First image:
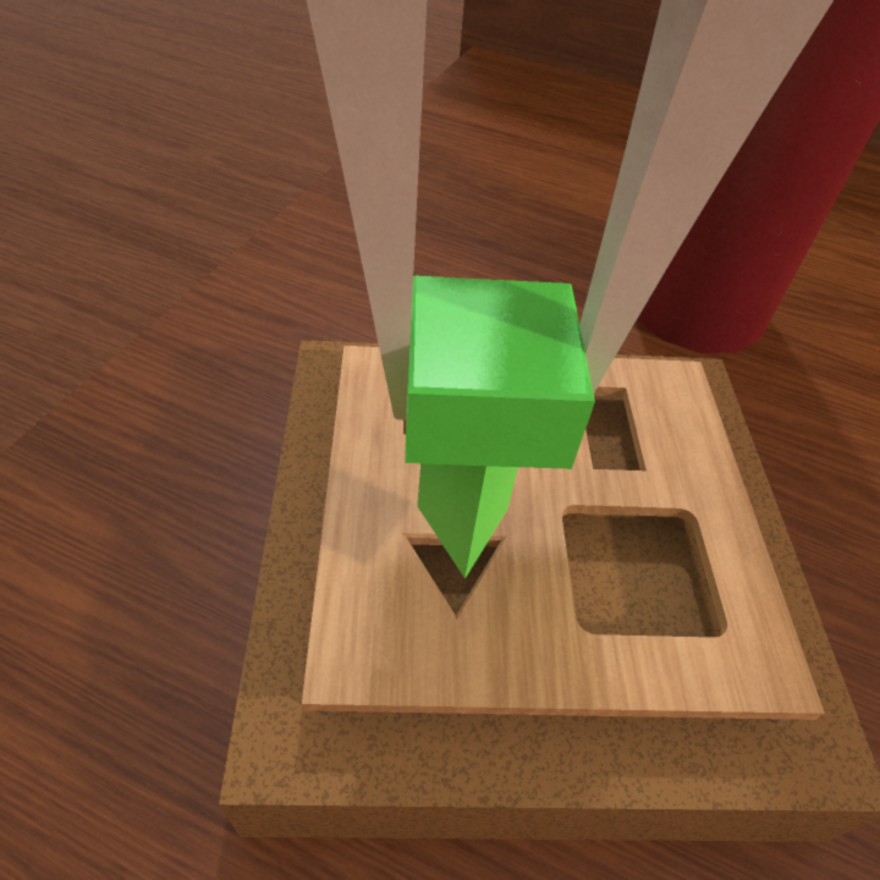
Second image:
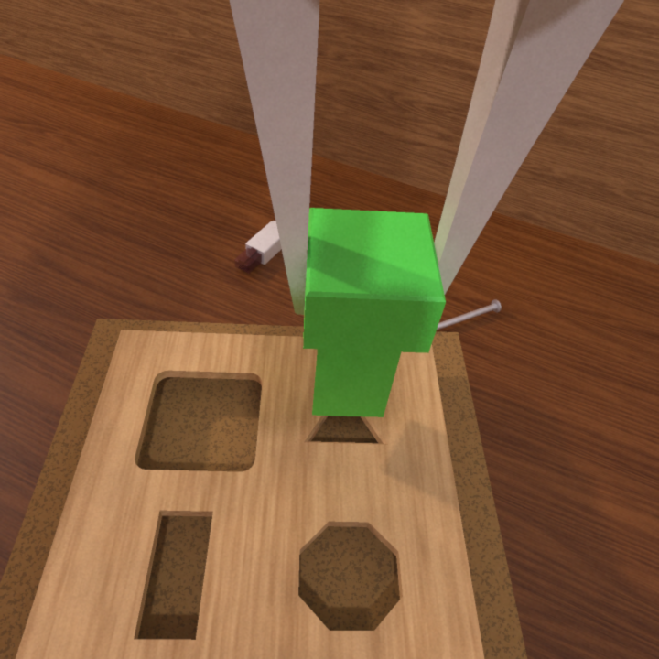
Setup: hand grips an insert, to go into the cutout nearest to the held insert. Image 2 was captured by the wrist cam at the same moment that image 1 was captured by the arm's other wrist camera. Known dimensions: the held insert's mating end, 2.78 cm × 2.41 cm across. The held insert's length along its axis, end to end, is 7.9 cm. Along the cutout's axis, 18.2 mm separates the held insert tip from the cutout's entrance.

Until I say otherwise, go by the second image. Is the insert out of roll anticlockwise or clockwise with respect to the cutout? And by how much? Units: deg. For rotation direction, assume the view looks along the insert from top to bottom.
0 deg
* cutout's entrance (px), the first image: (454, 561)
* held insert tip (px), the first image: (463, 530)
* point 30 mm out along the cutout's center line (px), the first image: (463, 507)
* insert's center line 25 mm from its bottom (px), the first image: (471, 480)
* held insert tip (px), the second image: (347, 398)
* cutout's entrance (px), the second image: (345, 422)
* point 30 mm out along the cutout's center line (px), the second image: (352, 381)
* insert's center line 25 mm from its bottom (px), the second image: (353, 361)
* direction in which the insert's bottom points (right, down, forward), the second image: [-0.07, 0.65, 0.76]
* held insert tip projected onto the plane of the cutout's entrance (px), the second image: (343, 421)
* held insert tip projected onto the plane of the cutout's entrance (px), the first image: (458, 561)
